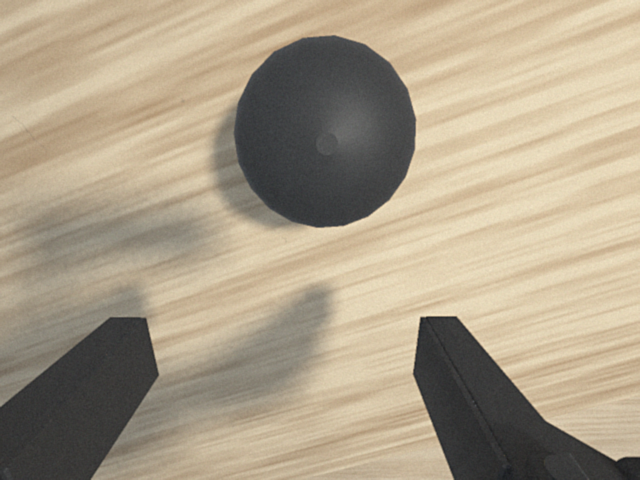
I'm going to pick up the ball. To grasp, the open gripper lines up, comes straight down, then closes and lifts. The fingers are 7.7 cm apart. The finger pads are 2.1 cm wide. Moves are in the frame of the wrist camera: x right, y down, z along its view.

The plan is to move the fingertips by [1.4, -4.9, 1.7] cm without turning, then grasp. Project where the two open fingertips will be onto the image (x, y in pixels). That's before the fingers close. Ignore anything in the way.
[219, 188] and [439, 188]

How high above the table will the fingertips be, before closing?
3.6 cm

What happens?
It's held firmly, and lifts cleanly.
